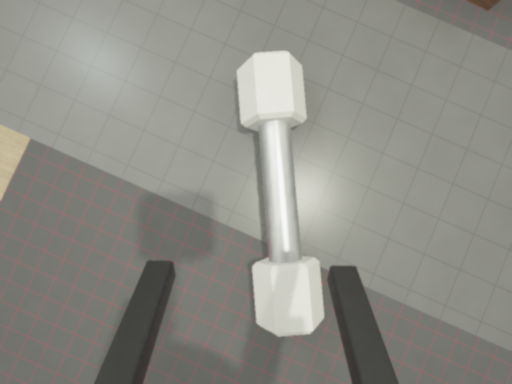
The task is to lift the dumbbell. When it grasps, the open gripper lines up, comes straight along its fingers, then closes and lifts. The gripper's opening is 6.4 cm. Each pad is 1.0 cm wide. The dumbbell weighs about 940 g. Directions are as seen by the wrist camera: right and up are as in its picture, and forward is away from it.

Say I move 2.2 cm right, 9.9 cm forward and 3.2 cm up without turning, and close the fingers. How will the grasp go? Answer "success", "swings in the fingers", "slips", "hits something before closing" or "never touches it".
success

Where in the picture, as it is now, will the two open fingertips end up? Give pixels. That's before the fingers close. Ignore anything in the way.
(240, 191) and (326, 194)

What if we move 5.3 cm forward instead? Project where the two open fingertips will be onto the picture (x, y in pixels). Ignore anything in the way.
(199, 246) and (306, 249)

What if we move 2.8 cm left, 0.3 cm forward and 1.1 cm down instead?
(112, 293) and (261, 297)

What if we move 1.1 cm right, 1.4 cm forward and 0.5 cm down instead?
(206, 271) and (344, 275)
